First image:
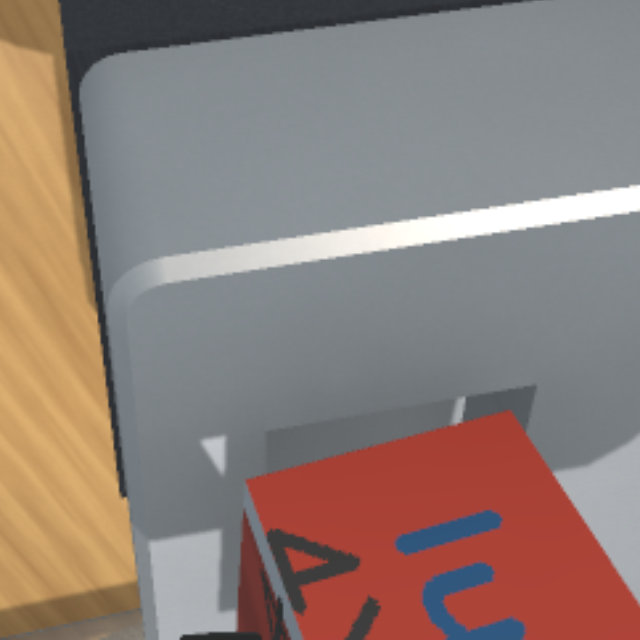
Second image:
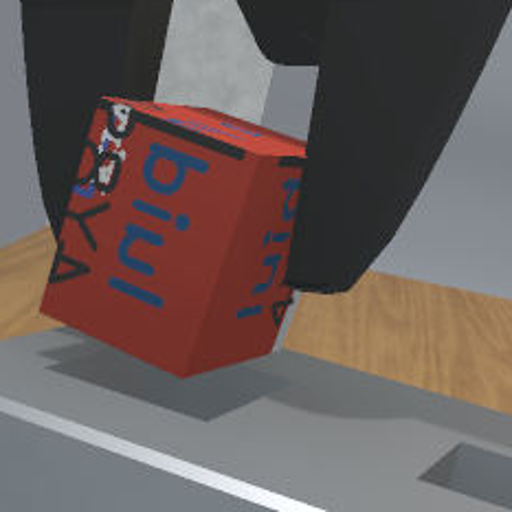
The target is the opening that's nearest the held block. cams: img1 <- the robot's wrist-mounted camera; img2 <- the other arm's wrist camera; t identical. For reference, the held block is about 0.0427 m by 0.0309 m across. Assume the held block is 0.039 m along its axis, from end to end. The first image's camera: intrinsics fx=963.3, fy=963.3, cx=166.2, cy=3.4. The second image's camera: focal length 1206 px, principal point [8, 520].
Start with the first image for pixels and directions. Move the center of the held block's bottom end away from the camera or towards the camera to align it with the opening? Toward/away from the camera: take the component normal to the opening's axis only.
Away
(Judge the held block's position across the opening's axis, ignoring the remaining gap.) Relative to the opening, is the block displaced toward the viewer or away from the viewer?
Toward the viewer
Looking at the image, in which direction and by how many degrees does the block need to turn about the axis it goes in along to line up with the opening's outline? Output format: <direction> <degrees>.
counterclockwise 2.5
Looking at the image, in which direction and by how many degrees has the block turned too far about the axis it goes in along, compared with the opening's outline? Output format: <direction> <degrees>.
clockwise 2.5
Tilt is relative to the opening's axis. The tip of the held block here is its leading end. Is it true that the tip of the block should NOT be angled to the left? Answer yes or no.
yes
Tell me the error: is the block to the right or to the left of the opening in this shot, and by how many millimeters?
To the left, 5 millimeters
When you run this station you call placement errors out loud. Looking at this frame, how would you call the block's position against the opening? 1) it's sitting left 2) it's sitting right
1
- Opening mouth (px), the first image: [389, 517]
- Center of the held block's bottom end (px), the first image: [362, 556]
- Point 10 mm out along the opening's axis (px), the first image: [419, 599]
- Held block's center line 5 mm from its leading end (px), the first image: [381, 598]
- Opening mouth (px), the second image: [175, 375]
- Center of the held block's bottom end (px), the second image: [164, 332]
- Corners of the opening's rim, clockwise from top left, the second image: [43, 367], [151, 337], [296, 382], [206, 422]
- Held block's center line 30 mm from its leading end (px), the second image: [216, 176]
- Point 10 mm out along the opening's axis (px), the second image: [187, 323]
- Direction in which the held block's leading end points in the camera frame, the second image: [-0.26, 0.87, 0.43]
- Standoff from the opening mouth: 6 mm
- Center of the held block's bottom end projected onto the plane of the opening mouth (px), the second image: [157, 363]
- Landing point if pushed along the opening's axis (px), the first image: [346, 506]
